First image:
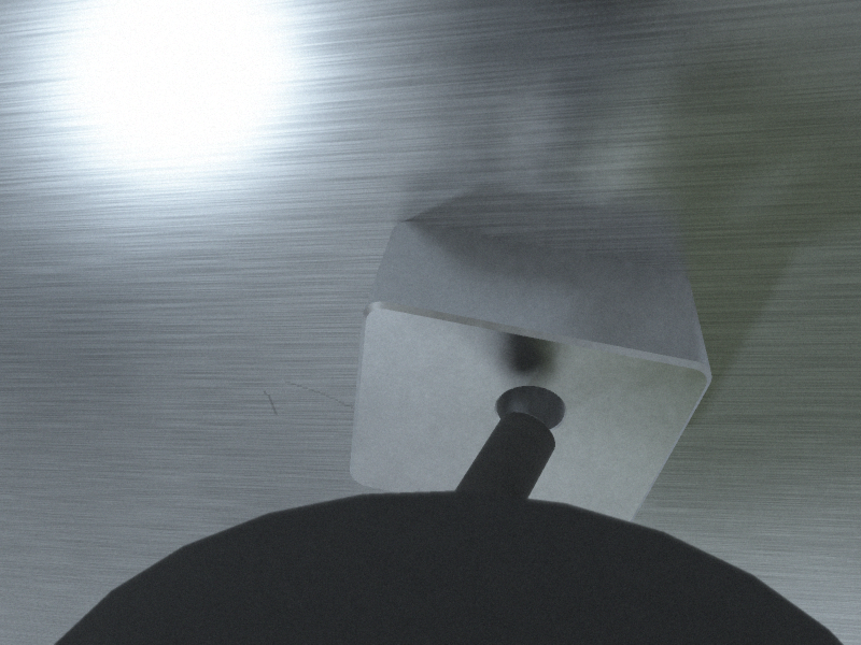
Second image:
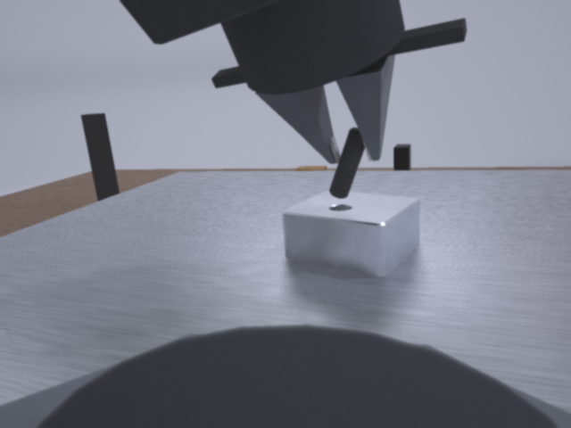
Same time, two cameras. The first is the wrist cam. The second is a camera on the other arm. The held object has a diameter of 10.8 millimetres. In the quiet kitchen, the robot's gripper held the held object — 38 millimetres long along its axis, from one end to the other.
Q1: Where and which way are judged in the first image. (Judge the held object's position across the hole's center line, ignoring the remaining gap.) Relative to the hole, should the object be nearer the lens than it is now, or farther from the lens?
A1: Farther

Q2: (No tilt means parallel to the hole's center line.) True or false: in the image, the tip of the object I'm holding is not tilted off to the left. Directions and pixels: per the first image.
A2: True
